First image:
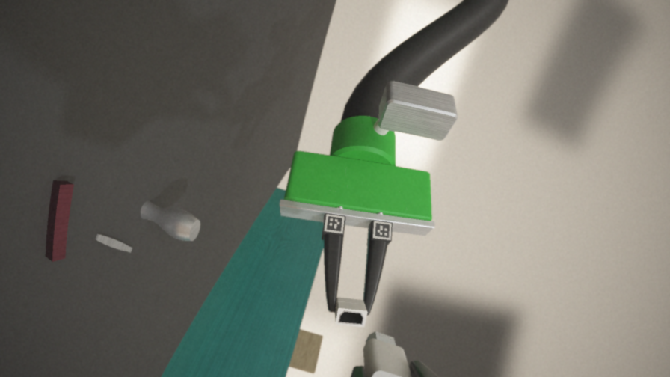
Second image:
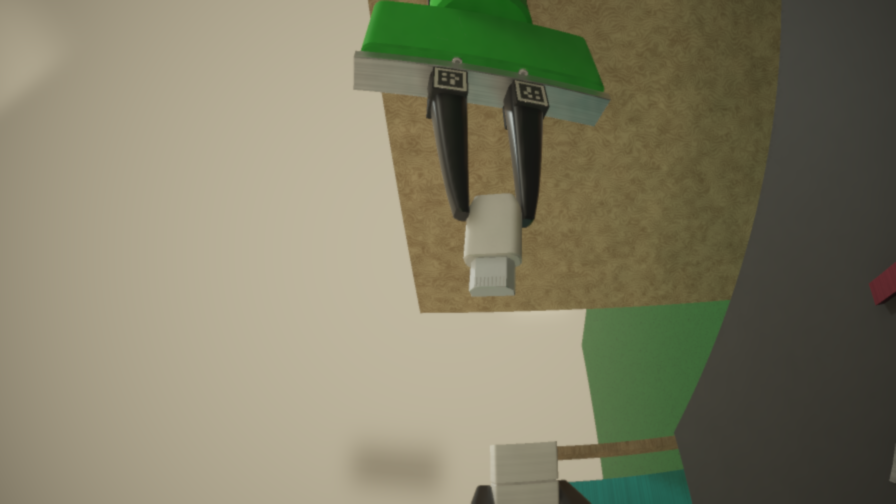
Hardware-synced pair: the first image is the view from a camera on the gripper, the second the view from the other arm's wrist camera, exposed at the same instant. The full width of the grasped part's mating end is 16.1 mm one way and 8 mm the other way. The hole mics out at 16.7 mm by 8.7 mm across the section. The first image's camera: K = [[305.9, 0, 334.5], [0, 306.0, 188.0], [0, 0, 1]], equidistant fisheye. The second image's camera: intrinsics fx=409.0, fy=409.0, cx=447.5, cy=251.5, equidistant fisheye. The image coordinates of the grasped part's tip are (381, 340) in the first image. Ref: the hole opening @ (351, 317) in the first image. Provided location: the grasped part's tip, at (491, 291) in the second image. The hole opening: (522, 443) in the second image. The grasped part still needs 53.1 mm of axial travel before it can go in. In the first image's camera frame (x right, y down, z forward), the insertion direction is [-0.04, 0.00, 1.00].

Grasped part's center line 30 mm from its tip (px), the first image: (387, 368)
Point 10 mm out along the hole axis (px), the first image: (352, 323)
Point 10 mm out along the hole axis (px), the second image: (521, 416)
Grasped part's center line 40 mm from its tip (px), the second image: (494, 201)
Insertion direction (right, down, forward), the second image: [0.00, 0.88, -0.48]
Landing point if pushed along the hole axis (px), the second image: (497, 444)
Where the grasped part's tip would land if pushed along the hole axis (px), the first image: (367, 305)

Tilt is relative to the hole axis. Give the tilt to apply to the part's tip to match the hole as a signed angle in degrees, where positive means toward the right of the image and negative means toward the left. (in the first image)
-5.0°

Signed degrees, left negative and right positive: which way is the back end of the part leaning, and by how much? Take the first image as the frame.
-5.0°

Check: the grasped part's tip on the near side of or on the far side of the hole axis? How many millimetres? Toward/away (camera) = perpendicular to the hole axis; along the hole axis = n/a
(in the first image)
Near side, 5.4 mm

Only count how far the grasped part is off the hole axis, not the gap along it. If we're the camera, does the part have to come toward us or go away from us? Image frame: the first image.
away from us

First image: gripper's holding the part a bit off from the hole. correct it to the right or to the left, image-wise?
to the left

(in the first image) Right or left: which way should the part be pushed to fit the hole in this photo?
It should be pushed to the left.

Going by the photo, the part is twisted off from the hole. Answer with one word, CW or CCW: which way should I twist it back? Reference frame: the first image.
CCW

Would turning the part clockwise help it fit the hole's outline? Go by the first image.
No.

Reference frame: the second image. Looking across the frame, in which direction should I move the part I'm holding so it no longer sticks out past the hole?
To the right.
